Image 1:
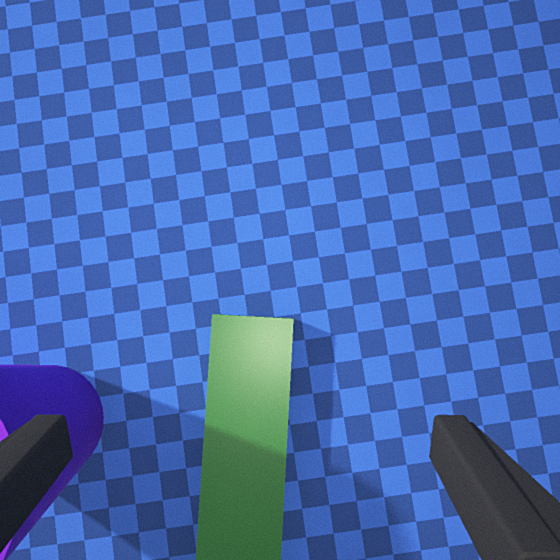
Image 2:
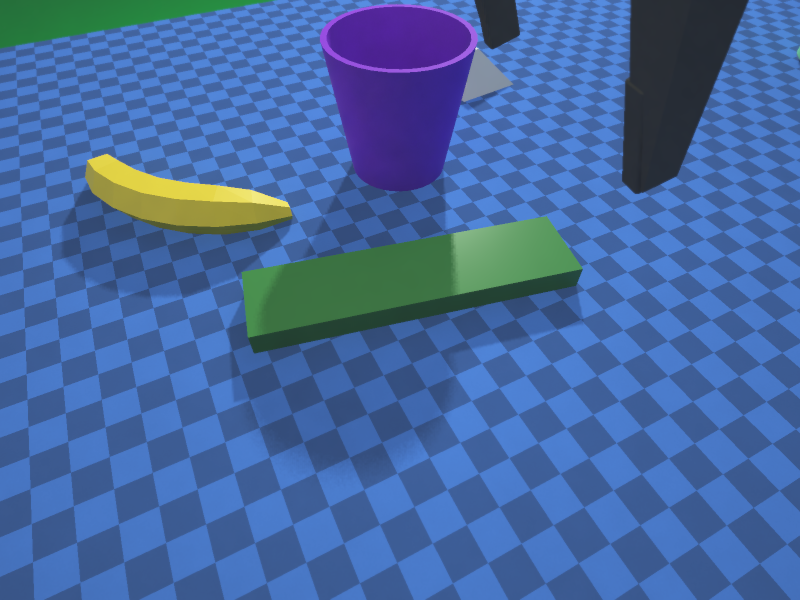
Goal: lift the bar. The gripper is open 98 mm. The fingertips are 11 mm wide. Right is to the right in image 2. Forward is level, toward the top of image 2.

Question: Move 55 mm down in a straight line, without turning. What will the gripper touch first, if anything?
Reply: Nothing
